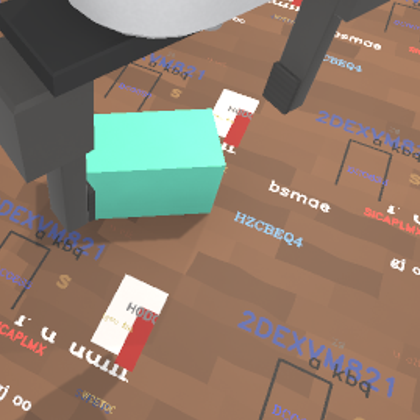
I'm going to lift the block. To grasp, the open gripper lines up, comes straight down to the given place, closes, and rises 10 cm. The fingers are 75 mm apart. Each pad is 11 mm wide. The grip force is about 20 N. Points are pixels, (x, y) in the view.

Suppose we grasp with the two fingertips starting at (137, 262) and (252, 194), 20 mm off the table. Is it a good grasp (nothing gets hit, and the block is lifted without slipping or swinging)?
No
